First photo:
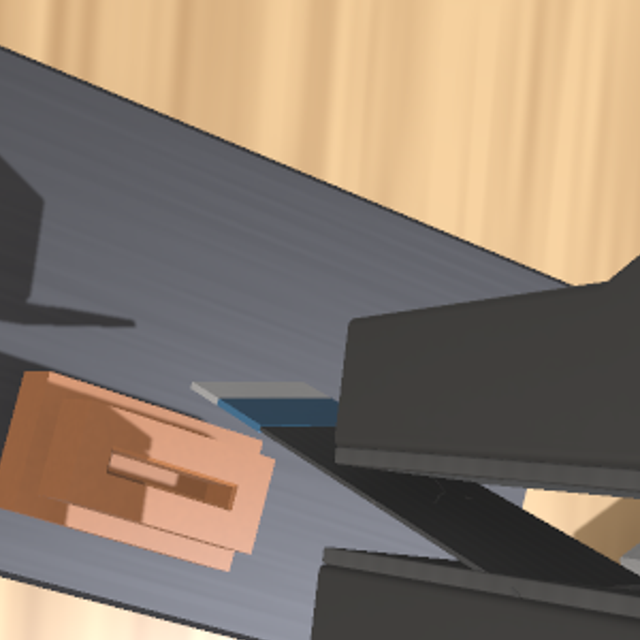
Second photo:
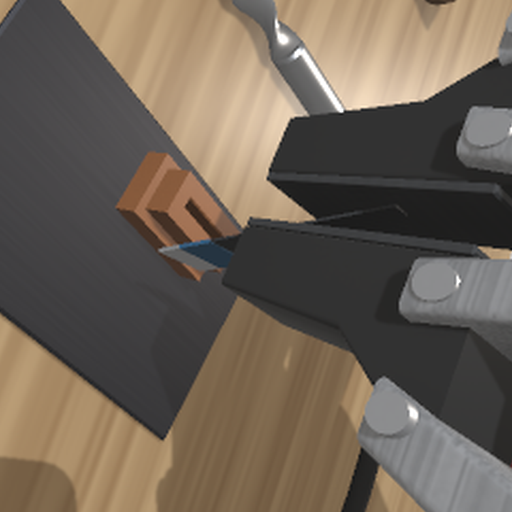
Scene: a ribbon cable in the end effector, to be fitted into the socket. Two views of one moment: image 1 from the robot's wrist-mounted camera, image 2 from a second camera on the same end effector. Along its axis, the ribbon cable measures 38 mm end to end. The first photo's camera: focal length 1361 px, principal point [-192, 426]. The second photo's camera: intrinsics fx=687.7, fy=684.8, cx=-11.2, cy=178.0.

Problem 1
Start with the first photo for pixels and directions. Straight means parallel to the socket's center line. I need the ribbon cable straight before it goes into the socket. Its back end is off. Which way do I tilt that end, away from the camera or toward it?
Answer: Toward the camera.

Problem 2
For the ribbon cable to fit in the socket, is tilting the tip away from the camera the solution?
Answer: Yes

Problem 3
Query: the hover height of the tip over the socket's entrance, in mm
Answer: 2.1 mm

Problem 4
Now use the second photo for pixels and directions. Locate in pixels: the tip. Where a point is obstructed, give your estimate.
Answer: [180, 260]

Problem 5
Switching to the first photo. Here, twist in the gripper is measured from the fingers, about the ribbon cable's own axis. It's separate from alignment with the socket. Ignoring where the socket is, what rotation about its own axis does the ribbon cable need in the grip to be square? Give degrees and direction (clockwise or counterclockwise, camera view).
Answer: 8° clockwise

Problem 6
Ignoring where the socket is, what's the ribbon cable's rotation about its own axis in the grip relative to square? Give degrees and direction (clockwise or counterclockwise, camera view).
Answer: 8° counterclockwise

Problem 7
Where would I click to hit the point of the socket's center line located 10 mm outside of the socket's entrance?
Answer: [243, 489]

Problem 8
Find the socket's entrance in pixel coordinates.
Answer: [173, 479]

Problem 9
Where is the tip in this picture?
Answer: [247, 384]

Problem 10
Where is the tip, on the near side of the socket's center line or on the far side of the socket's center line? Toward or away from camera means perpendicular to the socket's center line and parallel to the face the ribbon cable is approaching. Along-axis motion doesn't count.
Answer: Far side

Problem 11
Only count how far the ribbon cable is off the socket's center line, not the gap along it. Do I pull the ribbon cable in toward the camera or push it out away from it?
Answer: Pull it in toward the camera, 5.5 mm.

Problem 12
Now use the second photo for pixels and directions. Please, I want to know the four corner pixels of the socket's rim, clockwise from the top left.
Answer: [190, 198], [224, 238], [219, 247], [185, 207]

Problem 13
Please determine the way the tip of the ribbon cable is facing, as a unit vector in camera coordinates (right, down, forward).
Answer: [-0.64, 0.23, 0.73]

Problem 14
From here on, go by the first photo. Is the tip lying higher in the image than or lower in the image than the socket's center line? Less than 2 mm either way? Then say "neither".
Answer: Higher

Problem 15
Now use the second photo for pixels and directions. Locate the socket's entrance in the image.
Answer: [205, 223]

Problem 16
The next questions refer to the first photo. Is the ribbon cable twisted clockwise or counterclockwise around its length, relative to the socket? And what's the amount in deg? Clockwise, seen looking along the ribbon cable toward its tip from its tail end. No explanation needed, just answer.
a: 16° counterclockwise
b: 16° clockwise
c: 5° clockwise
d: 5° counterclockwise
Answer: a

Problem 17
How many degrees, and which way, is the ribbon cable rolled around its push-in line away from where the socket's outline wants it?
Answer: 16° counterclockwise.

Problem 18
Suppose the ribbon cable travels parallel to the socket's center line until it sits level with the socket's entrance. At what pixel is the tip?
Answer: [233, 384]

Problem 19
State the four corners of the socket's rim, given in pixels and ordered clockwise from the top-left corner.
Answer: [115, 450], [235, 487], [229, 507], [109, 471]

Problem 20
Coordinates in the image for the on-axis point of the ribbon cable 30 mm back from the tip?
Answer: [499, 537]

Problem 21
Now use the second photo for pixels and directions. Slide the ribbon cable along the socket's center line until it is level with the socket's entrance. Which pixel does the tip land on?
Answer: [171, 257]
